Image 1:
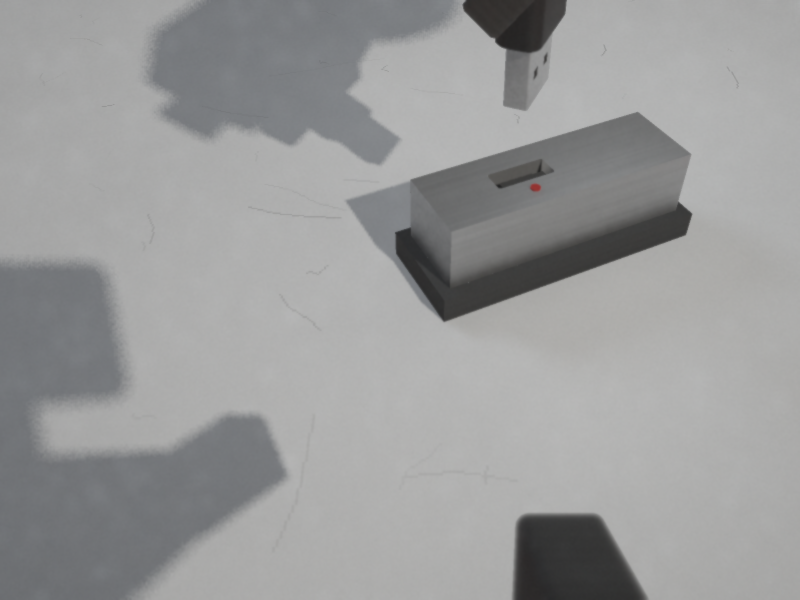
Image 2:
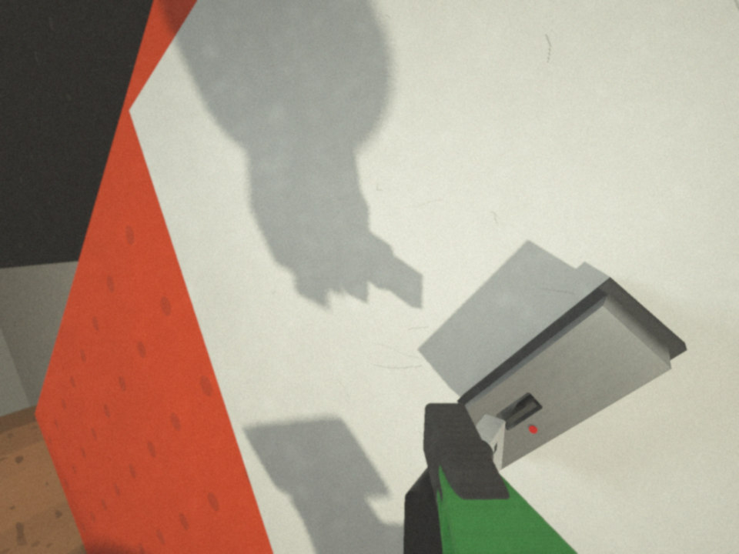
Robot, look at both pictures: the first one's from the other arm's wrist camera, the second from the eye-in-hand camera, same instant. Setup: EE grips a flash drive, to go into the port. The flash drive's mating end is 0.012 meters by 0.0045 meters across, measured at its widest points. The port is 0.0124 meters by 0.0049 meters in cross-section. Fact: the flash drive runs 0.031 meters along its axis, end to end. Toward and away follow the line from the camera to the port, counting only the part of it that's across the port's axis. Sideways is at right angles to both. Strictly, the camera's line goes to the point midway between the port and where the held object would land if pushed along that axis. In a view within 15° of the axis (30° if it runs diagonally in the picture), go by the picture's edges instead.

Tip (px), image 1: (526, 92)
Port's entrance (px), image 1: (520, 173)
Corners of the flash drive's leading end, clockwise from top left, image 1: (525, 73), (548, 78), (526, 112), (502, 107)
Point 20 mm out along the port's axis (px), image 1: (530, 80)
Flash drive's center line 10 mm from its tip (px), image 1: (529, 40)
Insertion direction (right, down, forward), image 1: [0.02, 0.71, 0.70]
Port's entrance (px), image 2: (517, 411)
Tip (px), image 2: (493, 441)
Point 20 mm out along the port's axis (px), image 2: (492, 452)
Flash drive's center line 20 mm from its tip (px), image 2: (454, 497)
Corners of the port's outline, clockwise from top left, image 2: (494, 415), (528, 391), (543, 407), (507, 431)
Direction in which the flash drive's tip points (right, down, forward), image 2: [0.59, -0.17, 0.78]
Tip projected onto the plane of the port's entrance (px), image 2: (514, 408)
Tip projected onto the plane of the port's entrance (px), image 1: (518, 170)

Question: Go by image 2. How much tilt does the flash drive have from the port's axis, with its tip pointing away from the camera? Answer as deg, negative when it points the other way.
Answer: -1

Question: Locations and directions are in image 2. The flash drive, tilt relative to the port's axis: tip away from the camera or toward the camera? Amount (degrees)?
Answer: 1 degree toward

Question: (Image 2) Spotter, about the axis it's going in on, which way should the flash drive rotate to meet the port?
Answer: Clockwise

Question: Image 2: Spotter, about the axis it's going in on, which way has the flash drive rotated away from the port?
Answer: Counterclockwise

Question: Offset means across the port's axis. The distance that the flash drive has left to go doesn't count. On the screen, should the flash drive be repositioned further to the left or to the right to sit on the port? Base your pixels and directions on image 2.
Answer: It should be repositioned further to the right.

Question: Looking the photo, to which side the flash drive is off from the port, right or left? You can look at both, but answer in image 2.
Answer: Left

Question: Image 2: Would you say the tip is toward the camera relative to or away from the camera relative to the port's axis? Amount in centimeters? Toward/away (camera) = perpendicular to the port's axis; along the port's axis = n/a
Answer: 0.04 cm toward

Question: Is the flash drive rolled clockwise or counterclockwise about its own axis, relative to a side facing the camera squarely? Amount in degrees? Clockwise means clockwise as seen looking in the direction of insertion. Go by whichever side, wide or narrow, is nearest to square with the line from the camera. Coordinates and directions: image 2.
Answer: 23 degrees counterclockwise
